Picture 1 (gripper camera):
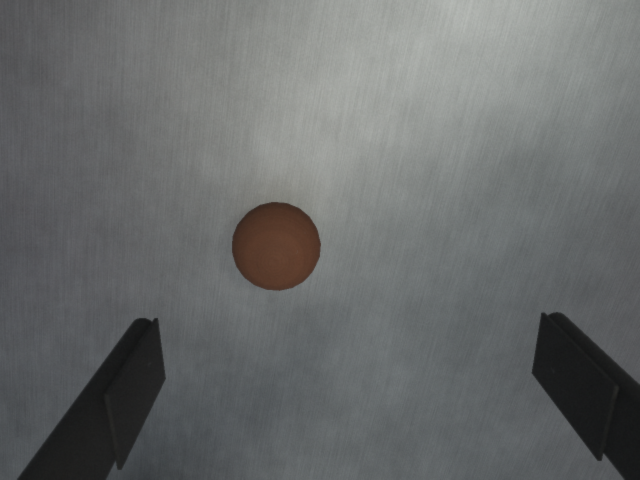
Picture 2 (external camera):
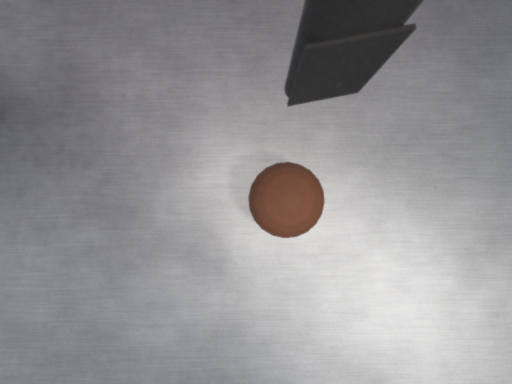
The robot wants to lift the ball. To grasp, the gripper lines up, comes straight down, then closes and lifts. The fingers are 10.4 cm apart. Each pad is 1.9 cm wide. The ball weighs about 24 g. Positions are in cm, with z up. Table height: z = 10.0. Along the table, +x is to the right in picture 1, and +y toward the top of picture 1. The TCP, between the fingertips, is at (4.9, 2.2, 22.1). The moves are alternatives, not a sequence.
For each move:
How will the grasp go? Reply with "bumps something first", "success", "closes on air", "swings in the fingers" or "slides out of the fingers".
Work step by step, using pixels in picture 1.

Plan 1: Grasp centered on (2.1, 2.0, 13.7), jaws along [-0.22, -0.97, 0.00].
Open fingertips: (251, 350) and (295, 135)
Their height above the table: 3.7 cm
Way in: clear.
The fingers overlap it by 0.5 cm from their tips.
They meet a corner or a slope.
That's too steep for friction to hold.
Answer: slides out of the fingers

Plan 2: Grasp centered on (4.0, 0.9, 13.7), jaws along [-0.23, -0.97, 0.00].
Open fingertips: (292, 368) and (344, 161)
Their height above the table: 3.7 cm
Way in: clear.
The fingers overlap it by 0.2 cm from their tips.
They meet a corner or a slope.
That's too steep for friction to hold.
Answer: slides out of the fingers

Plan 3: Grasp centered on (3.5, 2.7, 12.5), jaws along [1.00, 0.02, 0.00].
Open fingertips: (192, 230) and (415, 224)
Their height above the table: 2.5 cm
Way in: clear.
The fingers overlap it by 1.8 cm from their tips.
Width at the pads: 4.0 cm
Once gripped, the pads press on it about 15° from head-on.
Weight: about 24 g
Center of mass: (276, 246), 1.0 cm horizontally from the middle of where it's gripped
The pads can hold that.
Answer: success

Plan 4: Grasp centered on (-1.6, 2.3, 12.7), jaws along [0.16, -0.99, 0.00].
Open fingertips: (164, 124) and (220, 335)
Their height above the table: 2.7 cm
Way in: clear.
Between the pads: nothing. They close 0.6 cm to the side of it.
Answer: closes on air

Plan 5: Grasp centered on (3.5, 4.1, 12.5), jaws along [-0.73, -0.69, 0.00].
Open fingertips: (225, 271) and (388, 117)
Their height above the table: 2.5 cm
Way in: clear.
The fingers overlap it by 1.8 cm from their tips.
Width at the pads: 4.0 cm
Once gripped, the pads press on it about 10° from head-on.
Weight: about 24 g
Center of mass: (276, 246), 0.8 cm horizontally from the middle of where it's gripped
The pads can hold that.
Answer: success

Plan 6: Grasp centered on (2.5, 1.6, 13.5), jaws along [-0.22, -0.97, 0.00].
Open fingertips: (261, 354) and (307, 143)
Their height above the table: 3.5 cm
Way in: clear.
The fingers overlap it by 0.7 cm from their tips.
They meet a corner or a slope.
That's too steep for friction to hold.
Answer: slides out of the fingers

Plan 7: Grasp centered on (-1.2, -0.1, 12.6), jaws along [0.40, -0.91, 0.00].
Open fingertips: (152, 186) and (256, 367)
Their height above the table: 2.6 cm
Way in: clear.
Between the pads: nothing. They close 0.7 cm to the side of it.
Answer: closes on air

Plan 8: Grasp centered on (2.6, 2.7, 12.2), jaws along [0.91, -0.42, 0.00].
Open fingertips: (180, 180) and (383, 267)
Their height above the table: 2.2 cm
Way in: clear.
The fingers overlap it by 2.0 cm from their tips.
Width at the pads: 4.1 cm
Once gripped, the pads press on it about 10° from head-on.
Weight: about 24 g
Center of mass: (276, 246), 1.2 cm horizontally from the middle of where it's gripped
The pads can hold that.
Answer: success
